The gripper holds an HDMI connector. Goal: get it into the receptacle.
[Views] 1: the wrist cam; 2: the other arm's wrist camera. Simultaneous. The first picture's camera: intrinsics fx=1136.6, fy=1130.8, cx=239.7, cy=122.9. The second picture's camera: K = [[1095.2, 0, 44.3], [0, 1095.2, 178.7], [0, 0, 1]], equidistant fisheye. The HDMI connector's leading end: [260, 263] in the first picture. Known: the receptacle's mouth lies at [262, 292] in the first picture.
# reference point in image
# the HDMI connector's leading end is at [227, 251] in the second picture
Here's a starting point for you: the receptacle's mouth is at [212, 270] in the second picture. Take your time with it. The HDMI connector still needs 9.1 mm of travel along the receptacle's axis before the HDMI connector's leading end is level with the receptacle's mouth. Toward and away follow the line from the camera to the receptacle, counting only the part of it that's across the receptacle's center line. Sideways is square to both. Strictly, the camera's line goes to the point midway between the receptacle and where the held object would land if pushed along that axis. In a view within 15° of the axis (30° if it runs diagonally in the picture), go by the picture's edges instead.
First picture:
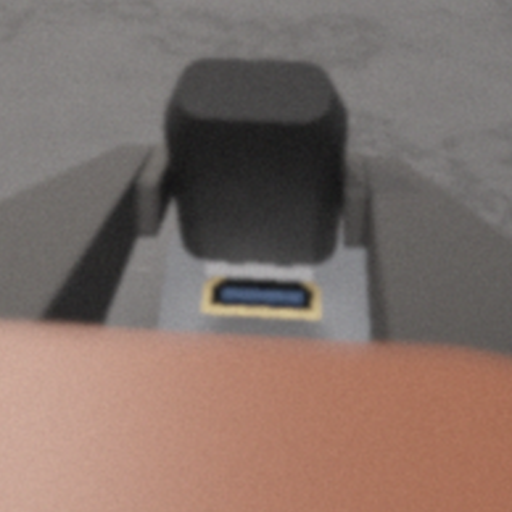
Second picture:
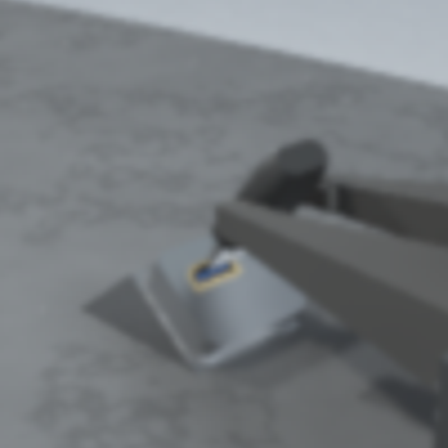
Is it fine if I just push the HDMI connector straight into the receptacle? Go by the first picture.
Yes. It's lined up and straight, so slide it straight in.
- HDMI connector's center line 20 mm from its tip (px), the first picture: [258, 188]
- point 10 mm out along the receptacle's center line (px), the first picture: [261, 260]
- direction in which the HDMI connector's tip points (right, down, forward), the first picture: [0.03, 0.55, 0.83]
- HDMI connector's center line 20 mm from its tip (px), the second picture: [263, 207]
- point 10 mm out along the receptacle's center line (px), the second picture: [229, 249]
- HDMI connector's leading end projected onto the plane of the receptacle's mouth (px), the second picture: [212, 270]
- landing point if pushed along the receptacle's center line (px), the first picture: [261, 292]
